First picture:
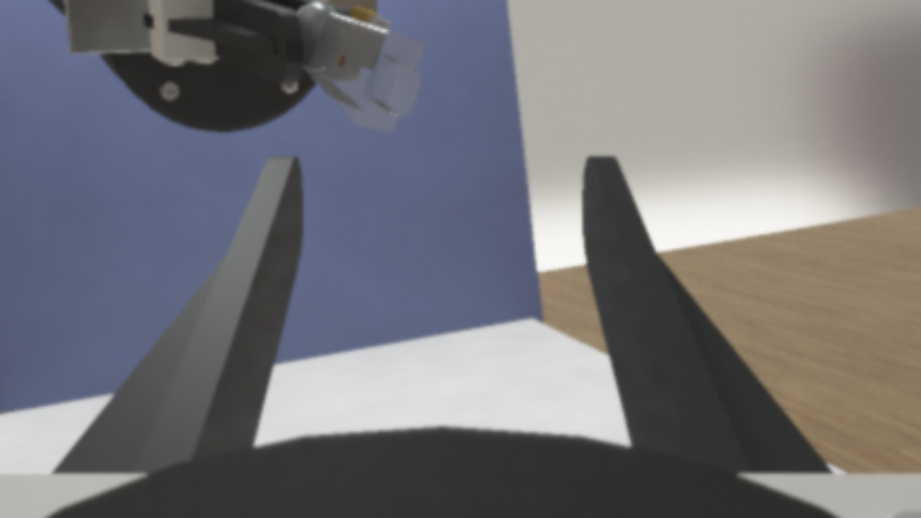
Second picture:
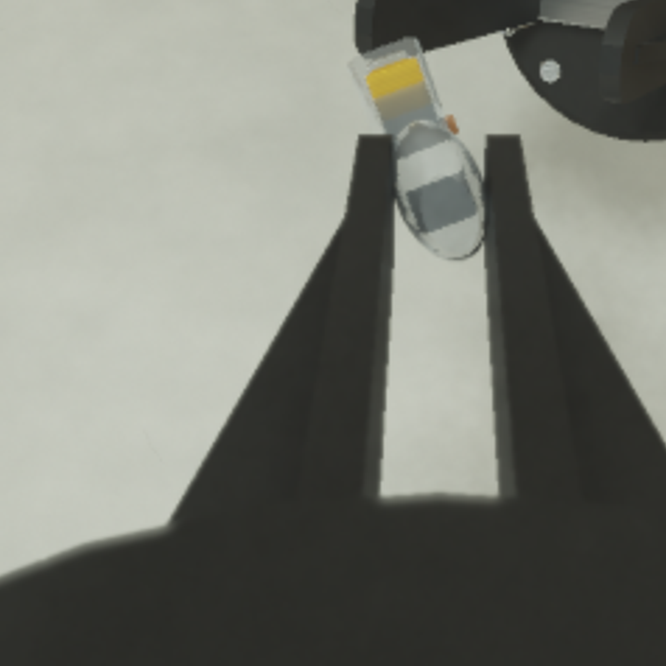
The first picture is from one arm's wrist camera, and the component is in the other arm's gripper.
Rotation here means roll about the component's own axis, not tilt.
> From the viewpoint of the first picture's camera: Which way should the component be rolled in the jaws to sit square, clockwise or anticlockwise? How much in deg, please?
anticlockwise, 19.3°
